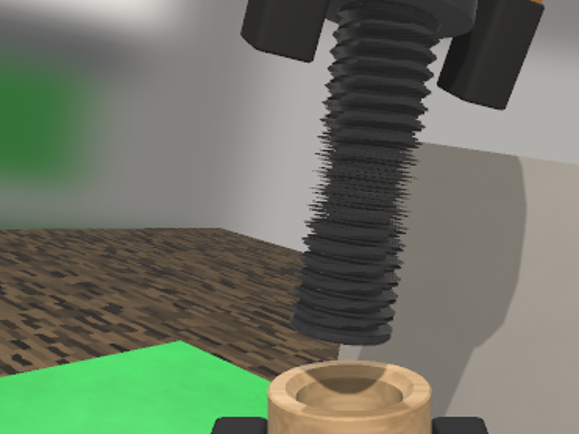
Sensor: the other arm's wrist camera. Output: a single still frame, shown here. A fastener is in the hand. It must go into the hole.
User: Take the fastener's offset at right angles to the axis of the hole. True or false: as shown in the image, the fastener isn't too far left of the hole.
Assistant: False
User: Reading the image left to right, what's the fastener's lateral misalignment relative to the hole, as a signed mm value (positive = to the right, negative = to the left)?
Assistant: -1.8 mm
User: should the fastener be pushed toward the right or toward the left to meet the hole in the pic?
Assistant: toward the right
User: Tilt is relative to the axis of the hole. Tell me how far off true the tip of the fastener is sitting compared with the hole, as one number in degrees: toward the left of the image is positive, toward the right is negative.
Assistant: 9°
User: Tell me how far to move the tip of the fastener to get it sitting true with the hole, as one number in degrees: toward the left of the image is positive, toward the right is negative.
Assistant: -9°
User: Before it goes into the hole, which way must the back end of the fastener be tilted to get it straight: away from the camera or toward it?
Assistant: The back end must be tilted 2° toward the camera.
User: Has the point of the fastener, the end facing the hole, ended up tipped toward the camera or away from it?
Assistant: Toward the camera
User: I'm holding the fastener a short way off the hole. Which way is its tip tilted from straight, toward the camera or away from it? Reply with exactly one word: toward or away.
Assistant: toward
